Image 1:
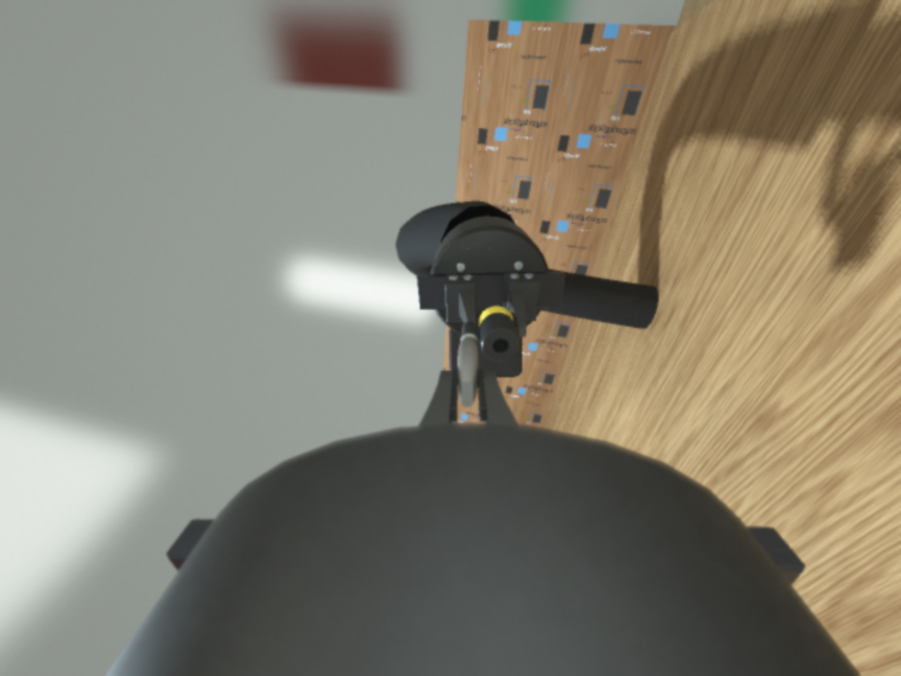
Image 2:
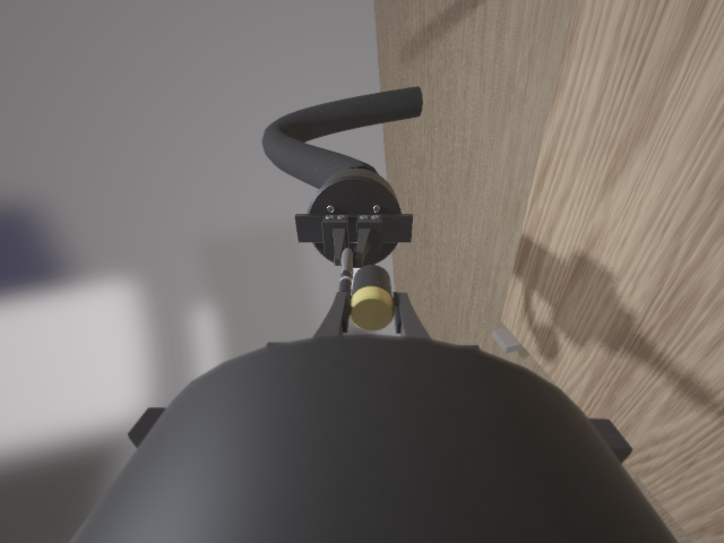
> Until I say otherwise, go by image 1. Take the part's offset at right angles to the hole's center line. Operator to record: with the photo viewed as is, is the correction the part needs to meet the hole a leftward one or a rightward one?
Rightward

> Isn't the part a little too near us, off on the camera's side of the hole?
Yes

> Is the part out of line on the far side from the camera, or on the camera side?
On the camera side, 12 mm.

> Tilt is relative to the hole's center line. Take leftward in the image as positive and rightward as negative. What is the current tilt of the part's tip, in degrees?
-2°
